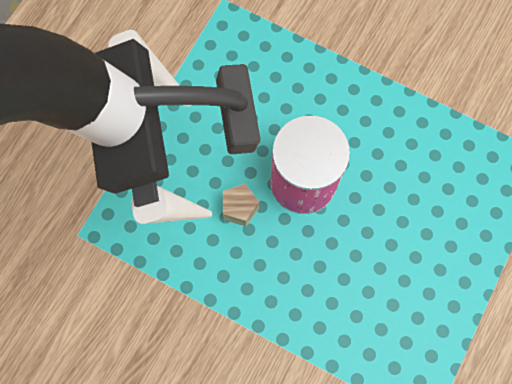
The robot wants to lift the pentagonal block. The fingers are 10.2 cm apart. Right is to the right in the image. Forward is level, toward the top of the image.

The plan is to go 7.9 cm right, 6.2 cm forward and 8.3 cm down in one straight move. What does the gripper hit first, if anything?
The can
